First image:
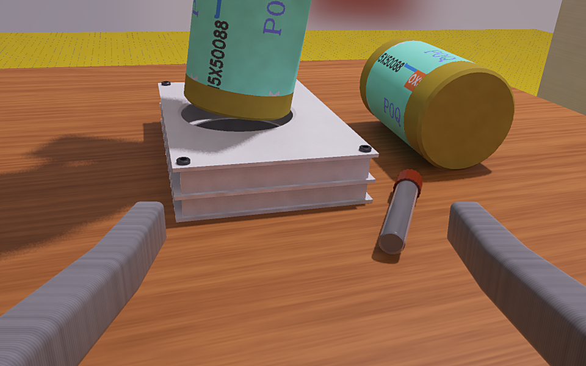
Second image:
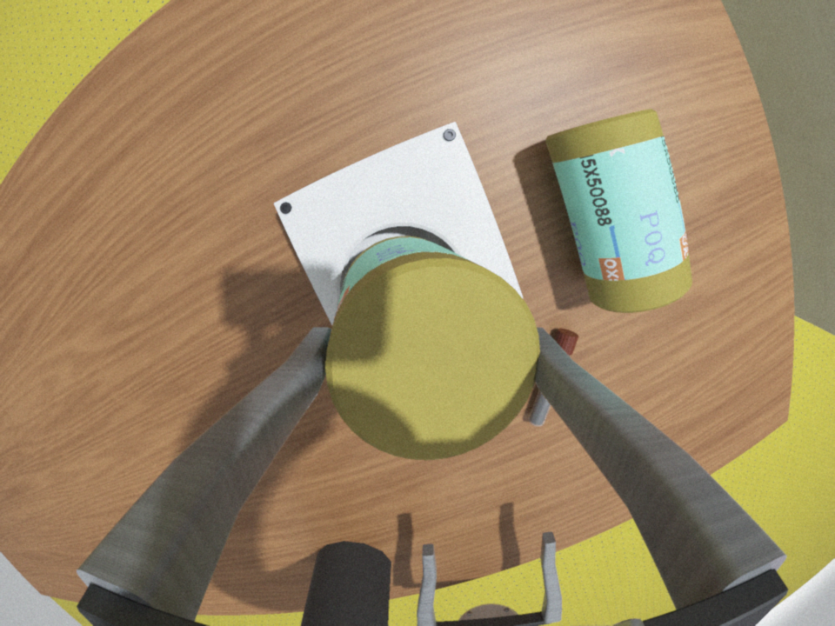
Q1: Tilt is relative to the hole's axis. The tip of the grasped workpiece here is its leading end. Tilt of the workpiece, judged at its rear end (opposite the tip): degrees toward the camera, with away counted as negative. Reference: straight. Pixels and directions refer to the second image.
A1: 4°
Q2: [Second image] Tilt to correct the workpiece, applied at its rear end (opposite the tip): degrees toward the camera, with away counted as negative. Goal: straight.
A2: -4°
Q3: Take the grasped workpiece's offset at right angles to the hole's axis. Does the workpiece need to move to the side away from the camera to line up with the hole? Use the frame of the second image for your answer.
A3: No
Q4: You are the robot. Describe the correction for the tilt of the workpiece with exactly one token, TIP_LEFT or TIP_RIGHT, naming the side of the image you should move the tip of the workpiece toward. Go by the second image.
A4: TIP_RIGHT
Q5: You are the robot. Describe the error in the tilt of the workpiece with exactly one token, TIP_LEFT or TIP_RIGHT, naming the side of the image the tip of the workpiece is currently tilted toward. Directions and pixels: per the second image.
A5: TIP_LEFT
